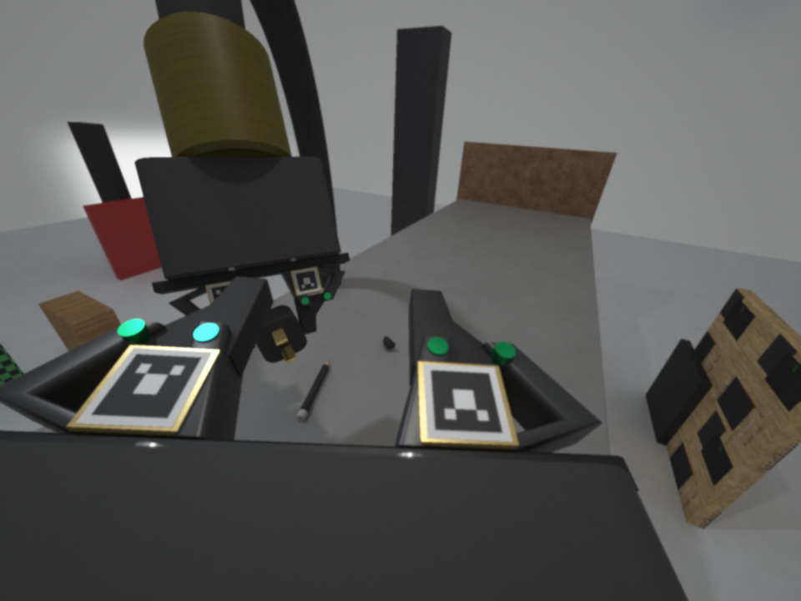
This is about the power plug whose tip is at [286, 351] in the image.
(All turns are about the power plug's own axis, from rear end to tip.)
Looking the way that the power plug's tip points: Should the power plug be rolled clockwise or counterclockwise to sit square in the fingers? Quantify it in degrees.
Counterclockwise, 13°
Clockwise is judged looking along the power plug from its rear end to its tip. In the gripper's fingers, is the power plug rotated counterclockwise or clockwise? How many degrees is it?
Clockwise, 13°
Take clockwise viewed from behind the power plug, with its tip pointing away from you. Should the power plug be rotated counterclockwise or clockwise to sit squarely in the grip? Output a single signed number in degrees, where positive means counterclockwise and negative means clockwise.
13
